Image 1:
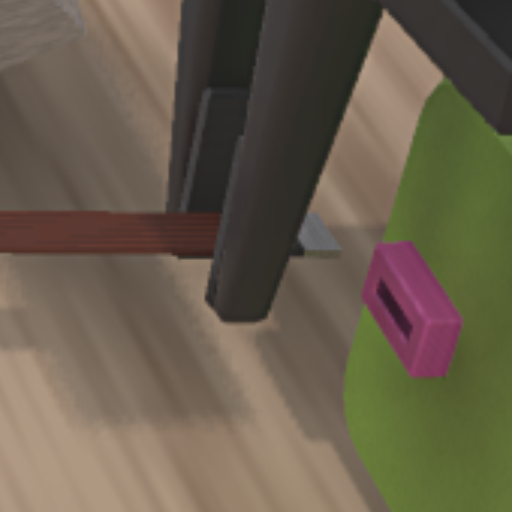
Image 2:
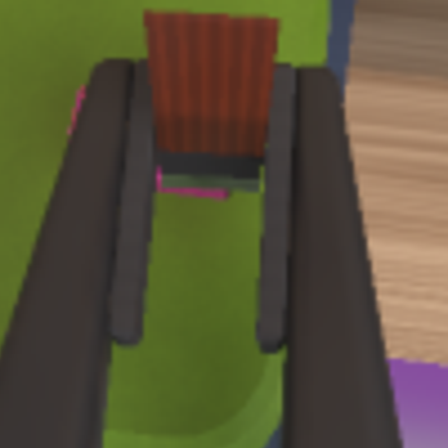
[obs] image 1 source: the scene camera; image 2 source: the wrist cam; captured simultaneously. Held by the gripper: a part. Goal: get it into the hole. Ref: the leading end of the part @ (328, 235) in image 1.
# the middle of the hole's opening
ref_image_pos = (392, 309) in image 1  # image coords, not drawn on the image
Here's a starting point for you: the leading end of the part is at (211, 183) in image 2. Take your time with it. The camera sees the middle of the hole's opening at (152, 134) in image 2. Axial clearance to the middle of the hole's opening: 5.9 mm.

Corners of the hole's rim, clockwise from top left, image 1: (378, 276), (410, 327), (405, 343), (373, 292)
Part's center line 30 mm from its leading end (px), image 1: (50, 232)
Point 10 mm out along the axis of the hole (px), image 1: (302, 311)
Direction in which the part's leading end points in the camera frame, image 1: [0.98, 0.01, 0.22]
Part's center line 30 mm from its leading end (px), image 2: (212, 60)
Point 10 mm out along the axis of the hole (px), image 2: (141, 97)
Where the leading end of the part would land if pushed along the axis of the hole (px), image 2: (214, 202)
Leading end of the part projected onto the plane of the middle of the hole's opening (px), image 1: (381, 234)
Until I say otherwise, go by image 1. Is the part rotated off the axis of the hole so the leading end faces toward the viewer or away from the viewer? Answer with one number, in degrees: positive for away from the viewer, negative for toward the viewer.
-2
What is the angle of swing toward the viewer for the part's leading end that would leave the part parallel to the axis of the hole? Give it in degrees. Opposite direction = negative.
-2
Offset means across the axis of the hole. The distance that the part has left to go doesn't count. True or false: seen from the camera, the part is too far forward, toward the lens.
False
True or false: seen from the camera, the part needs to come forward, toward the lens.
True
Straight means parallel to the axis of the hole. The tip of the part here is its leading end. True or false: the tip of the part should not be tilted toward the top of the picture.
False
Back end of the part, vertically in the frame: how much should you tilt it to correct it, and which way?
2°, down
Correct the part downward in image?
Yes
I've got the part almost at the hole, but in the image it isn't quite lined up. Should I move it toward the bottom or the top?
bottom
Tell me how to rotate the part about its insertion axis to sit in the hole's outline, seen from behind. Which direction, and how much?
Clockwise, 5 degrees
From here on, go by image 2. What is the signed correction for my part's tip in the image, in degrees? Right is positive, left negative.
3°
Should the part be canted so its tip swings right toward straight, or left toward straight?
Right
